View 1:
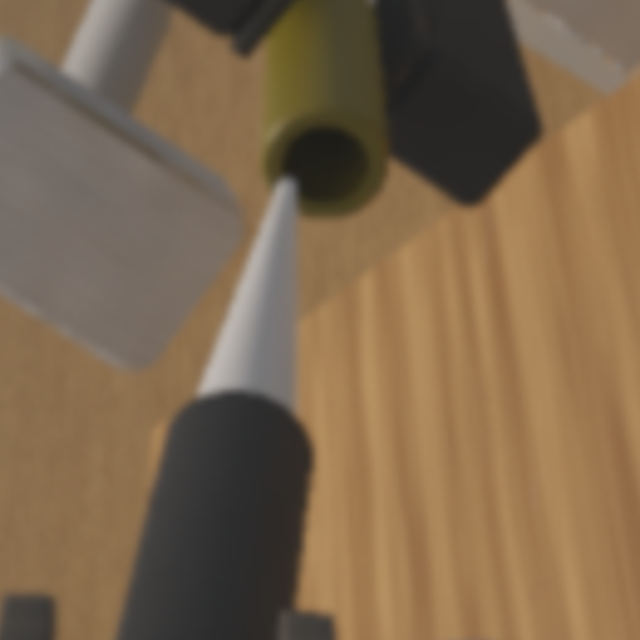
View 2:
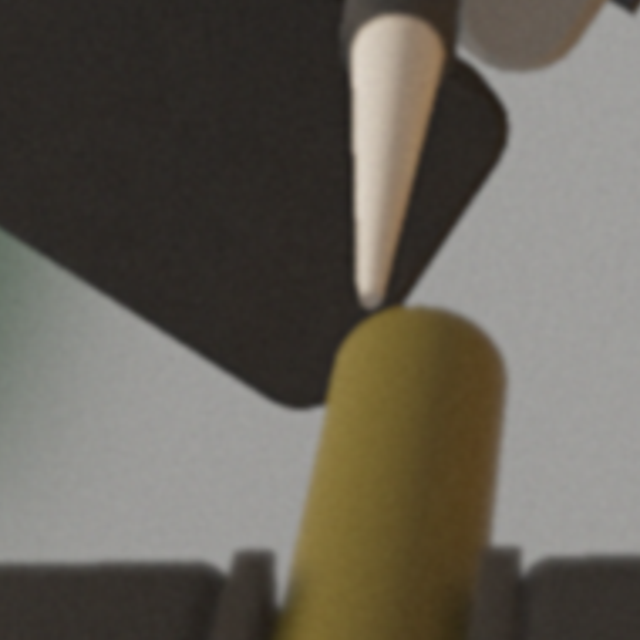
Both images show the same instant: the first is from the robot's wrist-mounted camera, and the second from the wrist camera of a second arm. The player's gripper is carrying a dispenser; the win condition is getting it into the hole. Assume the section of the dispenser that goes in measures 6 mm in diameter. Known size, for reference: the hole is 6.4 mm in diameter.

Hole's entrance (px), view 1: [324, 165]
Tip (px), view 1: [287, 187]
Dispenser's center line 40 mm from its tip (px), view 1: [211, 604]
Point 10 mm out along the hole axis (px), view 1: [326, 231]
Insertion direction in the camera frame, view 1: [0.05, -0.36, 0.93]
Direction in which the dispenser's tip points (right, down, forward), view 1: [0.13, -0.39, 0.91]
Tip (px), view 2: [370, 299]
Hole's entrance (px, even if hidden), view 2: [422, 377]
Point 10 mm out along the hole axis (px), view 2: [438, 280]
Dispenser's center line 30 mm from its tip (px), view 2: [400, 36]
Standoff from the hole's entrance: 0.0093 m
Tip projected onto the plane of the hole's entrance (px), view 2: [350, 391]
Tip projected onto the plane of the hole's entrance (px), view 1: [288, 128]
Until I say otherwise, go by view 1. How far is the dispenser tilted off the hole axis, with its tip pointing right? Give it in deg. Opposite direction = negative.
+5
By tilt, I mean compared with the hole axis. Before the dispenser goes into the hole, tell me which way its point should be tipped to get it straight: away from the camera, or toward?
Away
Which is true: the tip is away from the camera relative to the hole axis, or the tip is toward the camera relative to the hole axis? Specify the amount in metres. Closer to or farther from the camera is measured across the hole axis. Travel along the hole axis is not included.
Toward, 0.0029 m
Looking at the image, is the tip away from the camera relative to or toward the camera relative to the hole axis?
Toward
